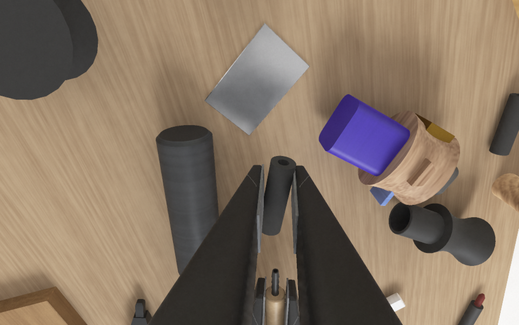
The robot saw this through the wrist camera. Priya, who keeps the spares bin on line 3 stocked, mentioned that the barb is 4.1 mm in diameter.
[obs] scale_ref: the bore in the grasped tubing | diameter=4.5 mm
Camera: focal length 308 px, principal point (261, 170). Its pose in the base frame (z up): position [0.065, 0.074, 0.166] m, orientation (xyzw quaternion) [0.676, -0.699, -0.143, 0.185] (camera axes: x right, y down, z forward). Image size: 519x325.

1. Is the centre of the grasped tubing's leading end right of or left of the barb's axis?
Left
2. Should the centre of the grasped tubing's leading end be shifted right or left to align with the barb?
Right
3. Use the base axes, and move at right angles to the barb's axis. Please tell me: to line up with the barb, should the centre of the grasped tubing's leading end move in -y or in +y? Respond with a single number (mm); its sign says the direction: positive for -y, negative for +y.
3.3
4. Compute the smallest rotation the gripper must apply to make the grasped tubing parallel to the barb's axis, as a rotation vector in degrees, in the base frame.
[-1, 2, 9]
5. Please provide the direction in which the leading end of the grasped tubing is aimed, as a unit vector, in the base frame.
[-0.98, 0.16, -0.10]
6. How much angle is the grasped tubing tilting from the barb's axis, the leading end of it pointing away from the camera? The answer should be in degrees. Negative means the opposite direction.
1
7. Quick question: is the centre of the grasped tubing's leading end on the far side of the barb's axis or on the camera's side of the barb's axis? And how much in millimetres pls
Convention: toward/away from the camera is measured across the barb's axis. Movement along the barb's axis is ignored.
3.1 mm to the camera's side
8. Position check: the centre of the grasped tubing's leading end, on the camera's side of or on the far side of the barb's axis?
Camera's side
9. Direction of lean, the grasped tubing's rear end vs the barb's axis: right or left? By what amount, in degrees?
9° right
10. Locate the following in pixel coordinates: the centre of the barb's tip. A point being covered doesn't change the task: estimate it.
(275, 270)
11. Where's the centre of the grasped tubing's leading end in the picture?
(269, 228)
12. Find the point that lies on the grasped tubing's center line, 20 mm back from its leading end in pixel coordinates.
(277, 192)
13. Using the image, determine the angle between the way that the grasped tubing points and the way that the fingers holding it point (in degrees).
89
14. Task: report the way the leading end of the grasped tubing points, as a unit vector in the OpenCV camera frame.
[-0.15, 0.84, 0.53]
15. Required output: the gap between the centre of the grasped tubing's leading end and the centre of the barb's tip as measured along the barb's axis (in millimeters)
31.1
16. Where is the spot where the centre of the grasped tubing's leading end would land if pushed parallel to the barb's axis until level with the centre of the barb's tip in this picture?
(269, 275)
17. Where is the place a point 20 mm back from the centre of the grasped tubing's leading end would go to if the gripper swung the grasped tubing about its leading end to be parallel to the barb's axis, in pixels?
(269, 191)
